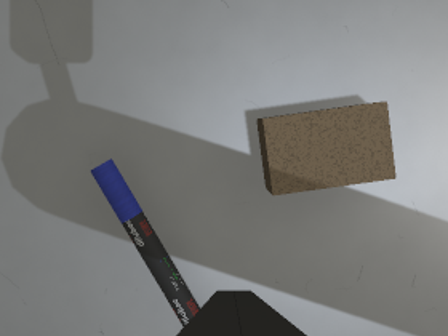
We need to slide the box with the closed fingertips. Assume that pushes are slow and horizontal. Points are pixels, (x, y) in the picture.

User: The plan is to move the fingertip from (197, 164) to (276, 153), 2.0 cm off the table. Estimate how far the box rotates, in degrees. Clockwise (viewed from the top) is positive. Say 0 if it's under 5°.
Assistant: 0
